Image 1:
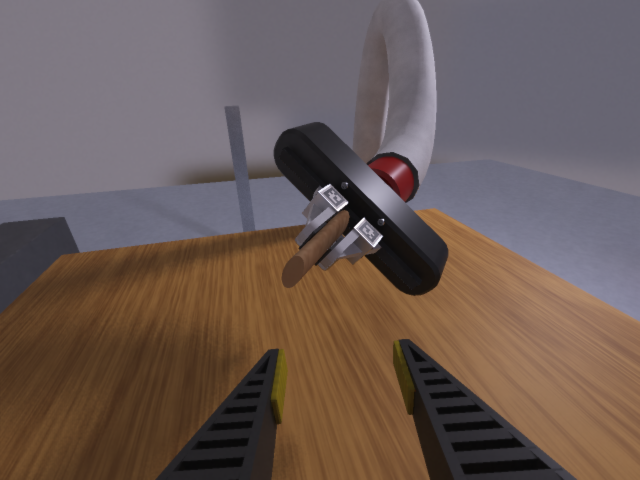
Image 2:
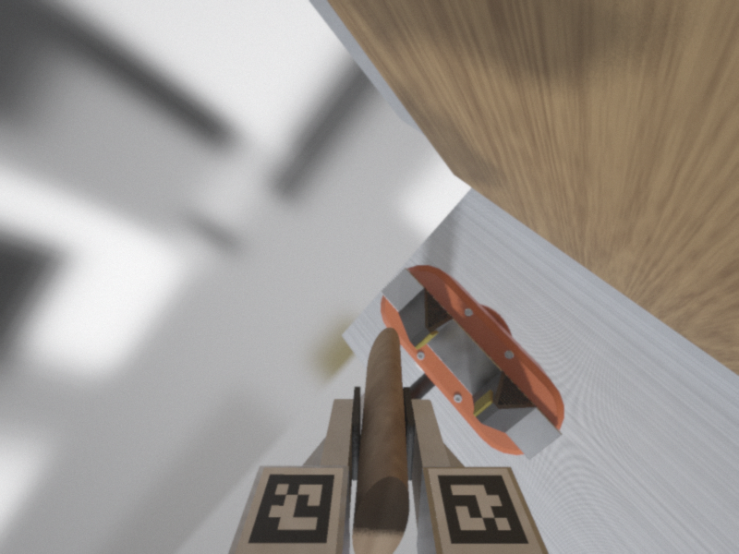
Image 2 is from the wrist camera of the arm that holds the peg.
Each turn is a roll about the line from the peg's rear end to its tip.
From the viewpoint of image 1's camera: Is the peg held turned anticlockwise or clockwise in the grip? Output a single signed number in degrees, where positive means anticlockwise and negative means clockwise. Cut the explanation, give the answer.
9.1

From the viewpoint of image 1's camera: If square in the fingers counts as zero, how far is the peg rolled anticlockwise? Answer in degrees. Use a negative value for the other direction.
9.1

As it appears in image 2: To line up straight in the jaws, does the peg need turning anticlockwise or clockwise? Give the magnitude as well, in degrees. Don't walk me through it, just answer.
9.1° anticlockwise

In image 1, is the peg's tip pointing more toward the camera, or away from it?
toward
